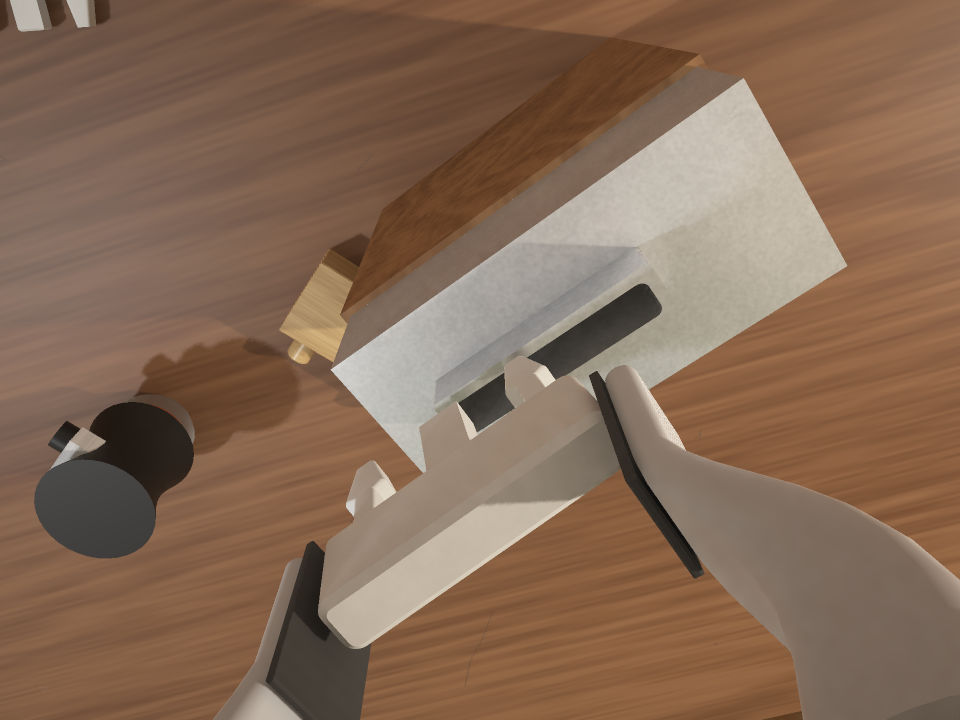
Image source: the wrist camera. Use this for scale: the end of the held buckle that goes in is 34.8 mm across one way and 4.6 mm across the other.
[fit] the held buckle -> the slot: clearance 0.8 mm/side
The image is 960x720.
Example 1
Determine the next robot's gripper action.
Swing the held buckle's rear end 7° to the left and 9° away from the viewer, pivoting on its leading end. Twist it 2° anticlockwise, as seen from its rear end. Shift the held buckle 1.8 cm to the right and 0.7 cm toward the viewer. Then guide it straight in.
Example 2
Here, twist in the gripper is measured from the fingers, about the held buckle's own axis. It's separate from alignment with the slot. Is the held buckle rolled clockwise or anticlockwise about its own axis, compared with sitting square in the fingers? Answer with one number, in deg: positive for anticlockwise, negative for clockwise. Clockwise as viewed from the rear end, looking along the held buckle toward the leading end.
0
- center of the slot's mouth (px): [554, 361]
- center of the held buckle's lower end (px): [446, 424]
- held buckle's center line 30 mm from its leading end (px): [468, 508]
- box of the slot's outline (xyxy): [448, 279, 665, 436]
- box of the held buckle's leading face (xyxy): [354, 353, 537, 493]
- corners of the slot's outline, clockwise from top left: [448, 409], [644, 279], [665, 311], [471, 436]
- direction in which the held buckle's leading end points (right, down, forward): [-0.12, -0.25, 0.96]
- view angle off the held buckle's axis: 20°
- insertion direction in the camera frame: [-0.01, -0.41, 0.91]
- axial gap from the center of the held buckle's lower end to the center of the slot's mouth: 0.5 cm
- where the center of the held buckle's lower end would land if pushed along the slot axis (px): [446, 409]
